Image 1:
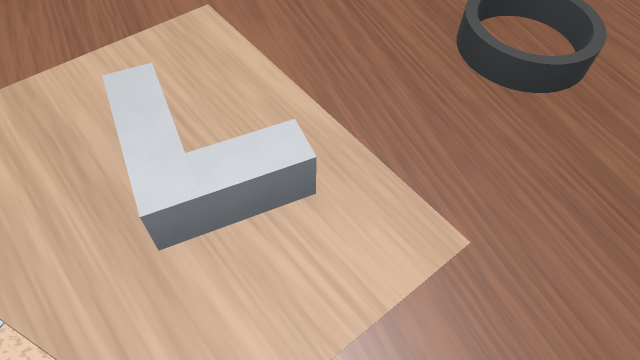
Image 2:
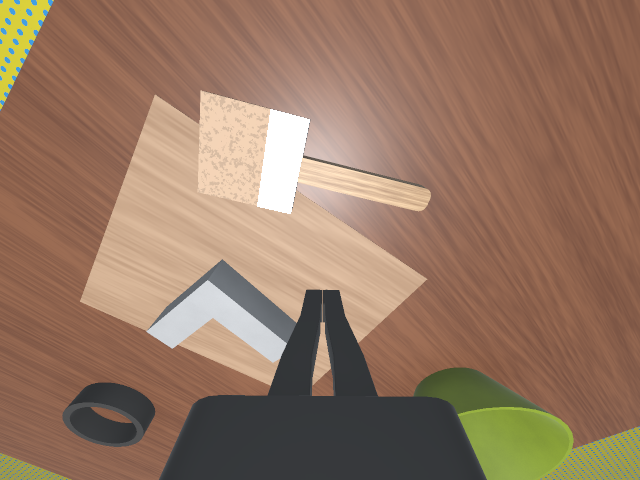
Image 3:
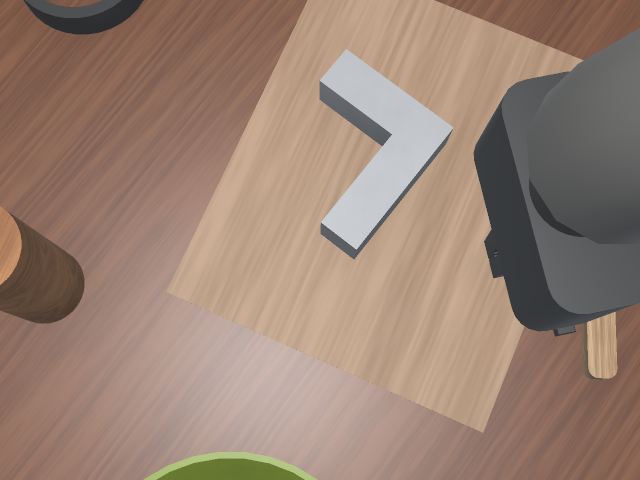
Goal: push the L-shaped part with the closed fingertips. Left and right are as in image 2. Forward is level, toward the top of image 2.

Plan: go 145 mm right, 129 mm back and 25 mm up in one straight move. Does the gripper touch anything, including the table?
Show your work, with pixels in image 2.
Path of the gripper's tip: [322, 298] to [499, 445]
Height above the table: 58 mm to 83 mm
Nothing is in the way.
Answer: No
